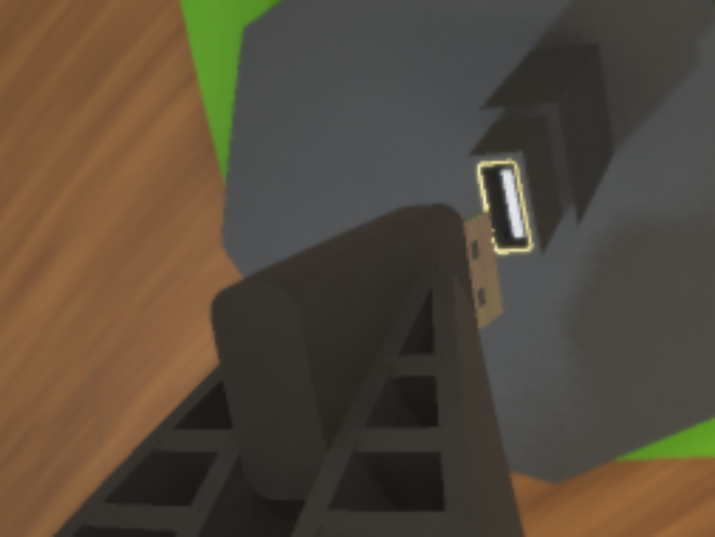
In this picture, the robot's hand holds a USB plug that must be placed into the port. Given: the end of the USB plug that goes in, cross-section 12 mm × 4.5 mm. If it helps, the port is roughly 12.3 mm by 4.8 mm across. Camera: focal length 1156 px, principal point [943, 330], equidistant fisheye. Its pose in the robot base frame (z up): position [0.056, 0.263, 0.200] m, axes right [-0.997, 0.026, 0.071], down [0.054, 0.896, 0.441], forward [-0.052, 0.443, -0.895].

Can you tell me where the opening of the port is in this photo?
[504, 207]
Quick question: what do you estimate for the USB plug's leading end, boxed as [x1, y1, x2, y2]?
[455, 209, 504, 314]
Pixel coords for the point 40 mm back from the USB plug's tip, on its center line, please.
[302, 374]
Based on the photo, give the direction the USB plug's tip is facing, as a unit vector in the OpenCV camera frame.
[0.01, -0.28, 0.96]
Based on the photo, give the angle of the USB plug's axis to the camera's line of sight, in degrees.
26.6°
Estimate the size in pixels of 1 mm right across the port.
7.1
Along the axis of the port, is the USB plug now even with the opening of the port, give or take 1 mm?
no
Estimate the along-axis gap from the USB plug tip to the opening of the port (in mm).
22 mm
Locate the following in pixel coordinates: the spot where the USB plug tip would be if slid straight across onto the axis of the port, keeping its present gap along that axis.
[456, 286]
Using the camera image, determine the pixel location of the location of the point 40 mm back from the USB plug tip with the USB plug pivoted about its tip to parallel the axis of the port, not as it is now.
[359, 476]
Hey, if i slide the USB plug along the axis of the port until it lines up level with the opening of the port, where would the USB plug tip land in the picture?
[526, 185]
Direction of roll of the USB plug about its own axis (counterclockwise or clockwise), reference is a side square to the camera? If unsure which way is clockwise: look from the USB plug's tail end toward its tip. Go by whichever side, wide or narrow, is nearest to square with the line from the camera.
clockwise
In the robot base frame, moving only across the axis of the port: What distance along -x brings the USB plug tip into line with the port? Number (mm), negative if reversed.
-4
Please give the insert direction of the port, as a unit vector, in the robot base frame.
[0.00, -0.07, -1.00]
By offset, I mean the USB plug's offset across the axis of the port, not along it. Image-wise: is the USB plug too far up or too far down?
Too far up
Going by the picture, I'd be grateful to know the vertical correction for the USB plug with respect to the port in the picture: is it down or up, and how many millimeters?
Down, 3 mm
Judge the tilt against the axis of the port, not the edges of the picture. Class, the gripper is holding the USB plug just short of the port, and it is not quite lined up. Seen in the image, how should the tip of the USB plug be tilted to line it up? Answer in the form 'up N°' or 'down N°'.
up 13.9°
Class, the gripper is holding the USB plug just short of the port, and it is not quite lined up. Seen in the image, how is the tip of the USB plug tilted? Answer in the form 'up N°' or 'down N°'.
down 13.9°
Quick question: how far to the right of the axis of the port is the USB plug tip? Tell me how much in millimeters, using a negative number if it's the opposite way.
4
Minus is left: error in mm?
4 mm
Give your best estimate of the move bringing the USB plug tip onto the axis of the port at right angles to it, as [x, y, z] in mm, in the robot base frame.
[3.6, 2.8, -0.2]
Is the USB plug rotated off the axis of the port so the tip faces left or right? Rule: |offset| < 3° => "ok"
right
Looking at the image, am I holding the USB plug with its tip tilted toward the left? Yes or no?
No
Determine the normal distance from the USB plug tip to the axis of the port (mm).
5 mm
